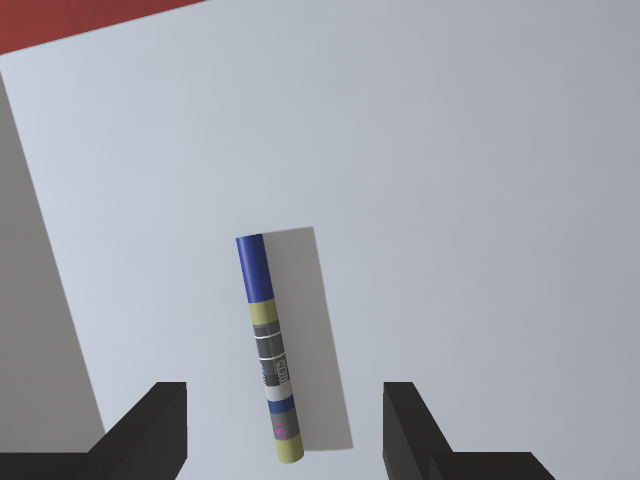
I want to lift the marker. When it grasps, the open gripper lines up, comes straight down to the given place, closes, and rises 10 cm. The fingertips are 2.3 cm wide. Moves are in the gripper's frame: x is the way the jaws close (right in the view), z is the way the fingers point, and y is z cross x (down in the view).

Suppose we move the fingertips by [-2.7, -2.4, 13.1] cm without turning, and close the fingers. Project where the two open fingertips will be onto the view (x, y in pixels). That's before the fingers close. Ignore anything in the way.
[209, 279] and [306, 279]

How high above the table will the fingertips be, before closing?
0.5 cm

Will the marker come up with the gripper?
Yes.
